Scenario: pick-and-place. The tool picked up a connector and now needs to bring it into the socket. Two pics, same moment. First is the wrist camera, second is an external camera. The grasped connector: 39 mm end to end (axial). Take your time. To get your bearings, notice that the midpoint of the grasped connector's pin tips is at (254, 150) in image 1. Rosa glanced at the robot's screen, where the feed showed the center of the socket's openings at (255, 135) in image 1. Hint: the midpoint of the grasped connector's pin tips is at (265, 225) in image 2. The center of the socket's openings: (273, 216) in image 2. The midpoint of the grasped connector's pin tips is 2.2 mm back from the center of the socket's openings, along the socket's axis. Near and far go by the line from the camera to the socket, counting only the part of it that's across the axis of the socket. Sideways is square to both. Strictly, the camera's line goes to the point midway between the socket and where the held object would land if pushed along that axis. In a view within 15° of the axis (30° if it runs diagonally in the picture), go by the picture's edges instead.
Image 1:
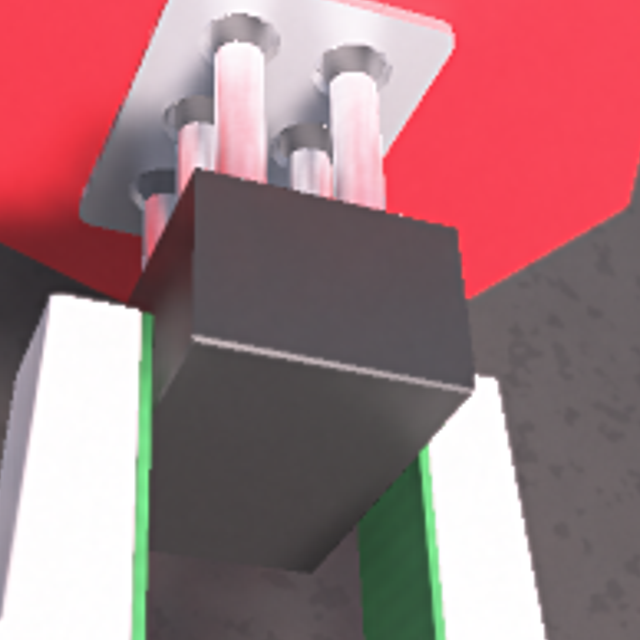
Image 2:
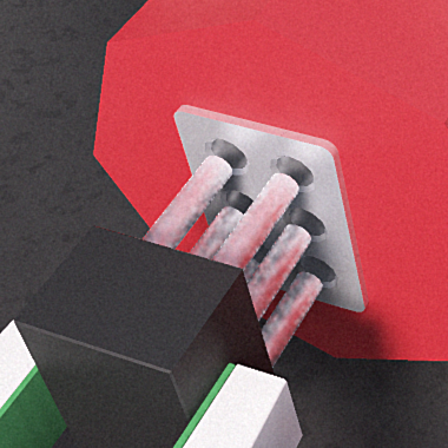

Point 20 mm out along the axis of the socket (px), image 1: (258, 287)
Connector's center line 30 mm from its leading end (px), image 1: (259, 391)
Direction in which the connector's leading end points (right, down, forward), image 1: [-0.04, -0.83, 0.55]
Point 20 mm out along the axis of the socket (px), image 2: (206, 310)
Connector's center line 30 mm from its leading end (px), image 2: (161, 374)
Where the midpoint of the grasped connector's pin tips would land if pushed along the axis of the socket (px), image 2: (272, 216)
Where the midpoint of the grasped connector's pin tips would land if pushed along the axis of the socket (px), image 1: (254, 135)
